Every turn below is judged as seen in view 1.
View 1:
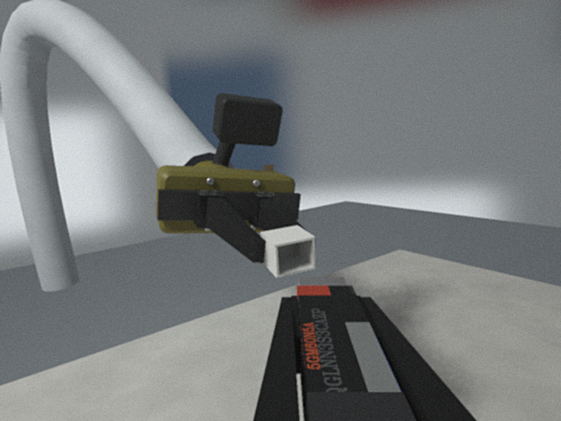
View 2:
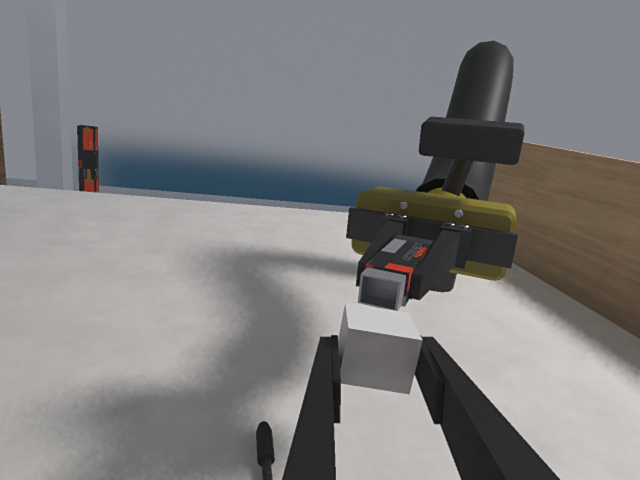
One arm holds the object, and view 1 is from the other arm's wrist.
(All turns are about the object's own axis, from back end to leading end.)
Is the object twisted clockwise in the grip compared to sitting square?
no
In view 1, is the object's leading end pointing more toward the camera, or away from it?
toward
